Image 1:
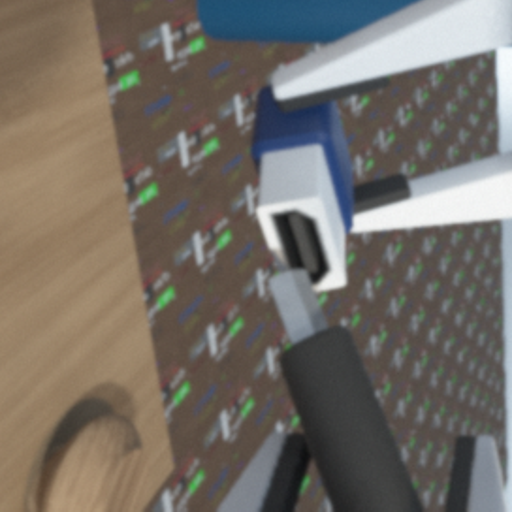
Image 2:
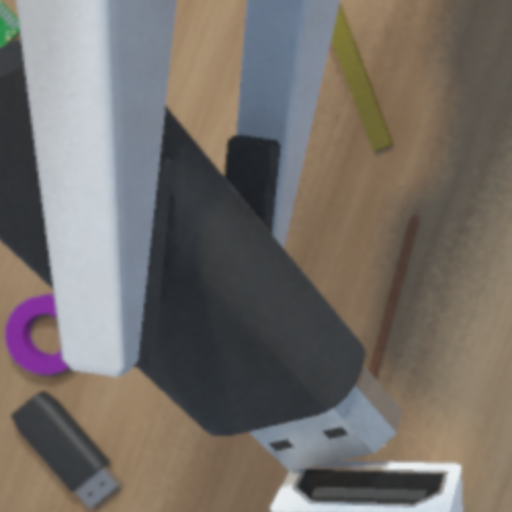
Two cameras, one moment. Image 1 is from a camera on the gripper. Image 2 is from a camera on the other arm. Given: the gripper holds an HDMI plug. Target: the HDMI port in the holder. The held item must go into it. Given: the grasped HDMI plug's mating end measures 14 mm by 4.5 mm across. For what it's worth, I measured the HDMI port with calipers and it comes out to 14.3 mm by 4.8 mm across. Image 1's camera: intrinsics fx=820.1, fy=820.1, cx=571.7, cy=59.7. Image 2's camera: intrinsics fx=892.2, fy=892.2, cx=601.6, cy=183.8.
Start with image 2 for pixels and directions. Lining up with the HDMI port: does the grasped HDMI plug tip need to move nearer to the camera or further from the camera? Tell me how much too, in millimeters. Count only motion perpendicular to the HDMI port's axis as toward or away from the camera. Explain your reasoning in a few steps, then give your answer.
Image 2: tip at (338, 444), HDMI port at (369, 486)
Image 1: tip at (290, 289), HDMI port at (303, 248)
Let g be the gap along the axis, d the offset away from image 2's camera, and s the offset to the right in image 2
s ≈ -2.5 mm
In image 2 it looks 4.5 mm out along the axis: 0.78 g + 0.62 d + 0.01 s = 4.5
In image 1 it looks -1.4 mm across the axis (right is positive): -0.85 d - 0.53 s = -1.4
Solving: g = 3.3 mm, d = 3.2 mm
Answer: 3.2 mm nearer
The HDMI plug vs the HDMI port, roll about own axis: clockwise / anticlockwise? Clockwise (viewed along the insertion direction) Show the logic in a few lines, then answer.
Across its tip, its midline runs from (332, 463) to (344, 425)
Matched to the HDMI port, that would run from (334, 463) to (343, 426)
So it's rolled about 4° clockwise
Answer: Clockwise
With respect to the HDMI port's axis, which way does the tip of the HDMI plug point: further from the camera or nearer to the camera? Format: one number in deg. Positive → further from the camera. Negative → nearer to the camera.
9
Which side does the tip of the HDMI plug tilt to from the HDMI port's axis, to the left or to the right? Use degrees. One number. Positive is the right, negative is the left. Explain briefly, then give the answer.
Tip at (338, 444)
30 mm back along its center line: (141, 235)
If it were straight, that would be at (311, 164)
The difference has a component of 172.1 px to the left
At about 12.62 px/mm, that's 172.1 / 12.62 = 13.6 mm
Its rear end leans asin(13.6 / 30) = 27° that way, so its tip points to the right
Answer: 27
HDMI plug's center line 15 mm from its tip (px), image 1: (333, 398)
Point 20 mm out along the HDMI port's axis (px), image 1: (299, 384)
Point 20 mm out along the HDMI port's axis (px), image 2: (353, 309)
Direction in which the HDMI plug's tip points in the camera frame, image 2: [0.37, 0.74, 0.57]
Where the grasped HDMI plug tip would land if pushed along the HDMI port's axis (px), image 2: (341, 470)
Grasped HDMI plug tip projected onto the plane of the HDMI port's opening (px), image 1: (291, 269)
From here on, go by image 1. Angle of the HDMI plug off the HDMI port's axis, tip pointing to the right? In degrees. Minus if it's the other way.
-21
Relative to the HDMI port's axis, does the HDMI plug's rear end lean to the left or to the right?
Right
